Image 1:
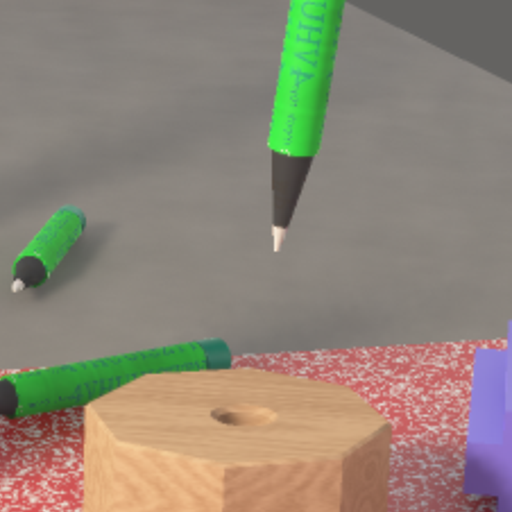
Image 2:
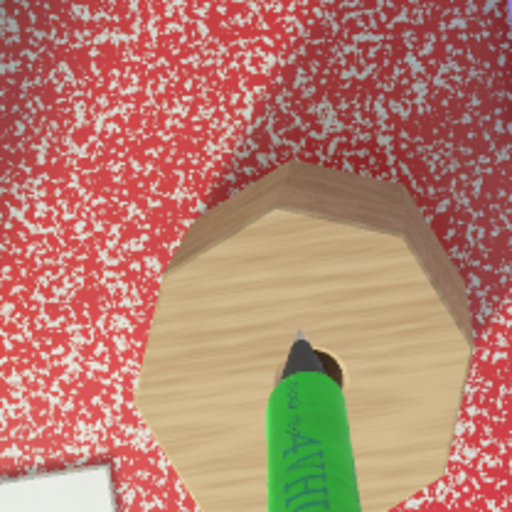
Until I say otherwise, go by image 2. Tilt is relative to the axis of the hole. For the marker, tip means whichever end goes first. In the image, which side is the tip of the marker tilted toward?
Left
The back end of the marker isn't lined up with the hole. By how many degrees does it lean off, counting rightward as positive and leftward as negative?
+8°
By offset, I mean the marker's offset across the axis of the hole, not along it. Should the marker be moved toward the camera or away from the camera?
away from the camera
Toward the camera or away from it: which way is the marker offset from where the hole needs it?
Toward
